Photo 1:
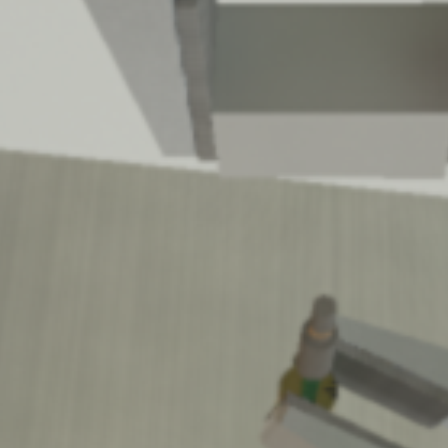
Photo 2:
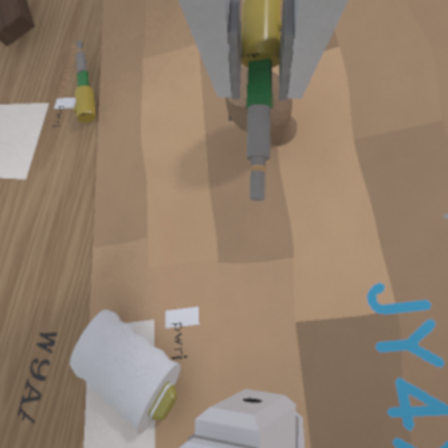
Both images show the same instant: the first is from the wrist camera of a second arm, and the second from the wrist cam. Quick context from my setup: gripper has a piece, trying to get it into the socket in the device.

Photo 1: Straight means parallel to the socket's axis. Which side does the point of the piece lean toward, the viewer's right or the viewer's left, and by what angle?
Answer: The viewer's right, 4.3°
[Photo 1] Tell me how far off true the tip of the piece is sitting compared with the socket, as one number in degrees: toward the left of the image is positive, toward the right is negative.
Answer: -4.3°
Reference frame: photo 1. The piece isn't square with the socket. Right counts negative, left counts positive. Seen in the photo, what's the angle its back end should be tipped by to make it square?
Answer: -4.3°
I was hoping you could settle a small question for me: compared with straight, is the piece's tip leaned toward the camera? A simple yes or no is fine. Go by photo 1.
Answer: Yes
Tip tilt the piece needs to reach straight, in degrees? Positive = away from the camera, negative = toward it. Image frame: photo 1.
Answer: +1.9°
